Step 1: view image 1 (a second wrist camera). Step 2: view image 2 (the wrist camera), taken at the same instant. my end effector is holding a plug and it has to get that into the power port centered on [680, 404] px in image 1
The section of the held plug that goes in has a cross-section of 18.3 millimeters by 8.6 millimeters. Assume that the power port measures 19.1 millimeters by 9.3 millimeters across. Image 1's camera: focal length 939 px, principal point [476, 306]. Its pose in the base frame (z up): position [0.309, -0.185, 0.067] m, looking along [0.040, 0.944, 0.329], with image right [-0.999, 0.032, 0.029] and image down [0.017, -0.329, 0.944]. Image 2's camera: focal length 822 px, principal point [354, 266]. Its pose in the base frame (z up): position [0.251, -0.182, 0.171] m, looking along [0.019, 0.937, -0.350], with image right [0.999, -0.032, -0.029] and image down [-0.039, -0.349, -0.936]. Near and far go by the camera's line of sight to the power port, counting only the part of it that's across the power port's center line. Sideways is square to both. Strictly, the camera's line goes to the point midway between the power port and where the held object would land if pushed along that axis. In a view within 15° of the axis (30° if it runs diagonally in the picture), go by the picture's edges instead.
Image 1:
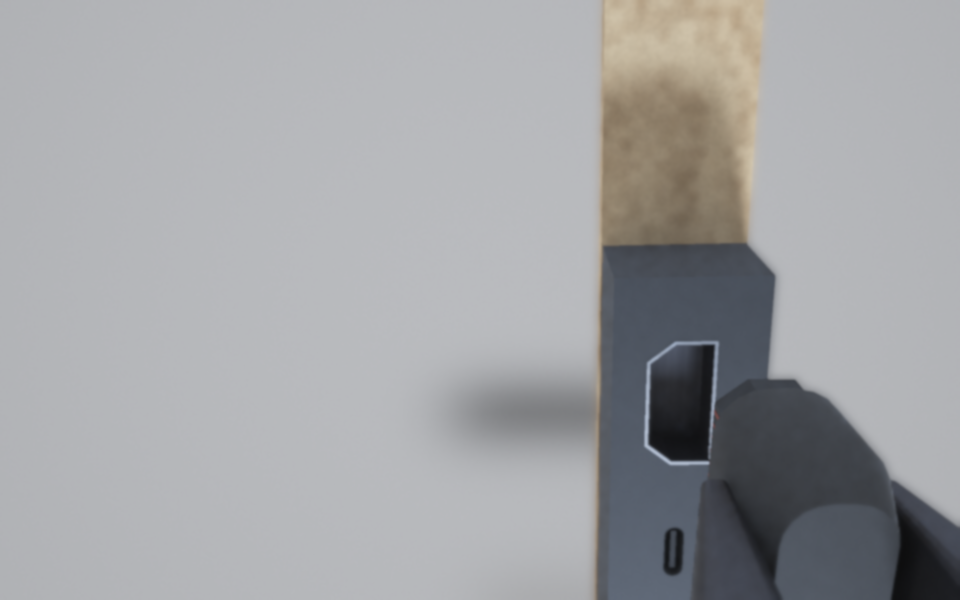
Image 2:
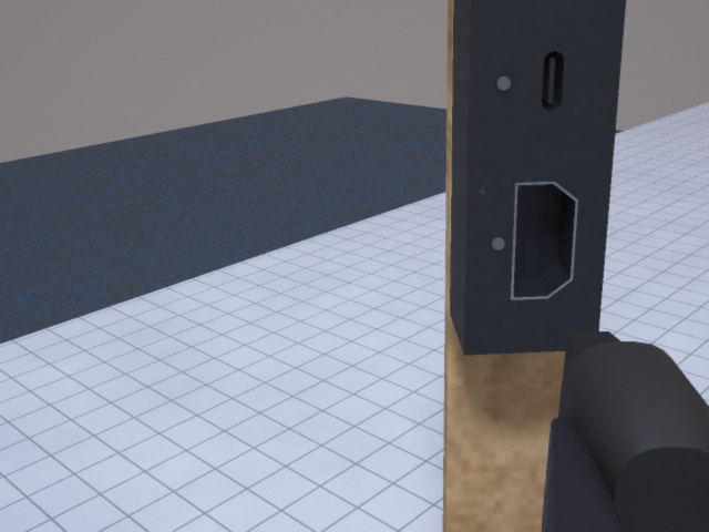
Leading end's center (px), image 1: [747, 453]
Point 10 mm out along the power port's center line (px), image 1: [692, 435]
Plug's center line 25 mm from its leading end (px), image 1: [829, 591]
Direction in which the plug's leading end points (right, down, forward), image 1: [-0.01, -0.33, 0.94]
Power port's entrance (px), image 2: [544, 241]
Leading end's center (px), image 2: [594, 396]
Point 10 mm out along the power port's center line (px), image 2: [560, 263]
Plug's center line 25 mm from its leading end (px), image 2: [660, 521]
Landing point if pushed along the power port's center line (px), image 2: [533, 296]
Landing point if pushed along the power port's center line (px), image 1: [692, 344]
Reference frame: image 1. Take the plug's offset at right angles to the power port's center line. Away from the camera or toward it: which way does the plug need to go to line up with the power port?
away
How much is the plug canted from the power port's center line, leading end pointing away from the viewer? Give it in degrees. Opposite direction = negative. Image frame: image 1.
-1.1
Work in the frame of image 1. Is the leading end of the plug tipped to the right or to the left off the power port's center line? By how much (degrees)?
Left, 2.2°
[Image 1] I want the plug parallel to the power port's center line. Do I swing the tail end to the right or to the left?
Left
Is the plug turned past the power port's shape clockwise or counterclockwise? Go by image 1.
clockwise
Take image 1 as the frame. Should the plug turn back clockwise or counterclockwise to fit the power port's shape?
counterclockwise
